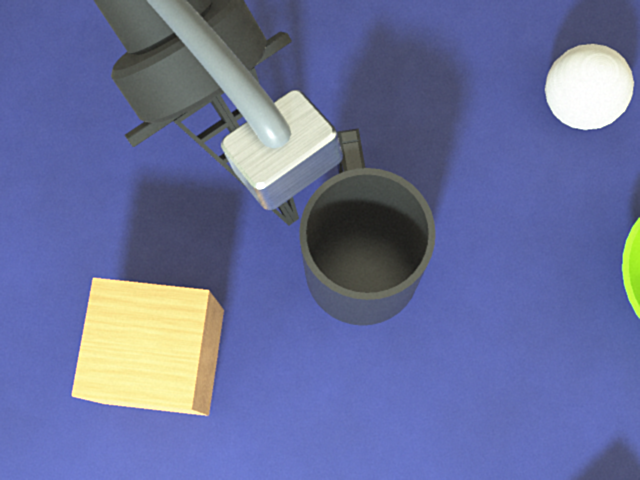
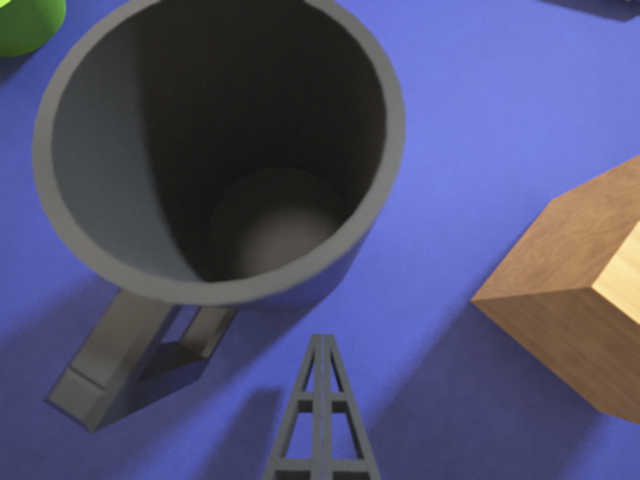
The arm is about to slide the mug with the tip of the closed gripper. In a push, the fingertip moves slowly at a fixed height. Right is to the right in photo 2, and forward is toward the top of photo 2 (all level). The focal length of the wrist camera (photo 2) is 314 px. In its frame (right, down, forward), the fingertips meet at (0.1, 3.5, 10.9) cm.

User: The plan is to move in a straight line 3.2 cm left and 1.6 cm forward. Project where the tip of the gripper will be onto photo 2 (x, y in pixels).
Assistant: (234, 293)

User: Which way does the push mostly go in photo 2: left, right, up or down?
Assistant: left

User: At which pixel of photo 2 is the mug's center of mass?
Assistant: (256, 221)

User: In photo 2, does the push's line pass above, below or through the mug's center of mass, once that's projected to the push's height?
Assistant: Below it

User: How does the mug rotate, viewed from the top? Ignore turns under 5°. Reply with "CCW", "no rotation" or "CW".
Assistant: CW
